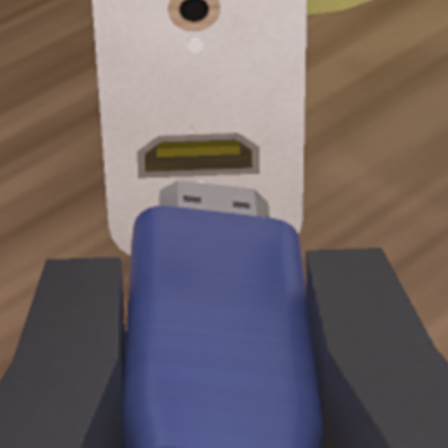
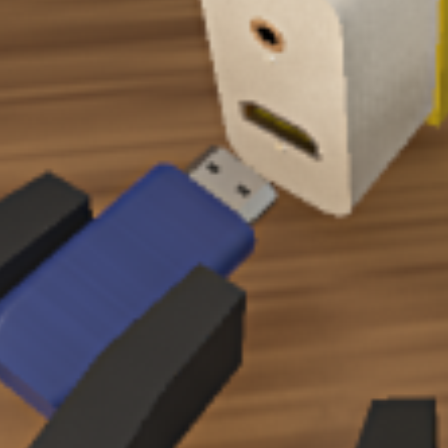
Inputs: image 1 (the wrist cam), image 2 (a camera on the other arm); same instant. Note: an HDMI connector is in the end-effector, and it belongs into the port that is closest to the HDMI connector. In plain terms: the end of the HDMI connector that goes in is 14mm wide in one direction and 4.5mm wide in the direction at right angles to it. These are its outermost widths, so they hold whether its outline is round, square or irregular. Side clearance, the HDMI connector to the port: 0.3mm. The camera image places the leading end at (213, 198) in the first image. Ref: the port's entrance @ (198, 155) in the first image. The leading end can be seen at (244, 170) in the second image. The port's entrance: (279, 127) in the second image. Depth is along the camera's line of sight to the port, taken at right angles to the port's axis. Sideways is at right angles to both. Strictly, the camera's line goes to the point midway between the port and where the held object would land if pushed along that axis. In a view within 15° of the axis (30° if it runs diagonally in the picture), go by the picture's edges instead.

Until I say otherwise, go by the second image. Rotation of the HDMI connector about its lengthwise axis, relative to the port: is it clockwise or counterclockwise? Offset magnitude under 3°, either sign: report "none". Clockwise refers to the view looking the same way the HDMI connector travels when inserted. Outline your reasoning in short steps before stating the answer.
Across its leading end, its midline runs from (211, 146) to (278, 195)
Matched to the port, that would run from (211, 150) to (278, 191)
So it's rolled about 9° clockwise
So: Clockwise
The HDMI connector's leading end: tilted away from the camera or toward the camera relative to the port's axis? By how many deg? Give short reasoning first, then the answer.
Leading end at (244, 170)
30 mm back along its center line: (112, 294)
If it were straight, that would be at (120, 308)
The difference has a component of 4.3 px toward the camera
At about 1.85 px/mm, that's 4.3 / 1.85 = 2.3 mm
Its back end leans asin(2.3 / 30) = 4° that way, so its leading end points away from the camera
So: Away, 4°
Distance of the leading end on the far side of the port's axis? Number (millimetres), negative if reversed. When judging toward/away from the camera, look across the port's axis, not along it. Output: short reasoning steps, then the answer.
The second image: leading end at (244, 170), port at (279, 127)
The first image: leading end at (213, 198), port at (198, 155)
Let g be the gap along the axis, d the offset away from the second image's camera, and s the offset to the right in the second image
s ≈ 0.6 mm
In the second image it looks 9.0 mm out along the axis: 0.9 g + 0.44 d = 9.0
In the first image it looks 1.6 mm across the axis (right is positive): -0.48 d + 0.88 s = 1.6
Solving: g = 11.1 mm, d = -2.2 mm
So: -2.2
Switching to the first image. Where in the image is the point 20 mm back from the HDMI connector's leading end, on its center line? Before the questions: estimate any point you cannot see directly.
(216, 295)
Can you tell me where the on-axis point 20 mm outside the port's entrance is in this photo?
(205, 255)
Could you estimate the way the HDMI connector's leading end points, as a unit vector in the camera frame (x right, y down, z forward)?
[0.05, -0.42, 0.91]
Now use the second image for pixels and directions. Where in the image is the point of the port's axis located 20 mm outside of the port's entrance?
(203, 210)
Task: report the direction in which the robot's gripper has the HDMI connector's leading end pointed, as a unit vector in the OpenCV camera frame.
[0.56, -0.60, 0.57]
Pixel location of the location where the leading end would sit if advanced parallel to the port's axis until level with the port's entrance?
(285, 125)
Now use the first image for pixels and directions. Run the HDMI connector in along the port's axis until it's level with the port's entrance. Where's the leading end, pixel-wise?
(209, 144)
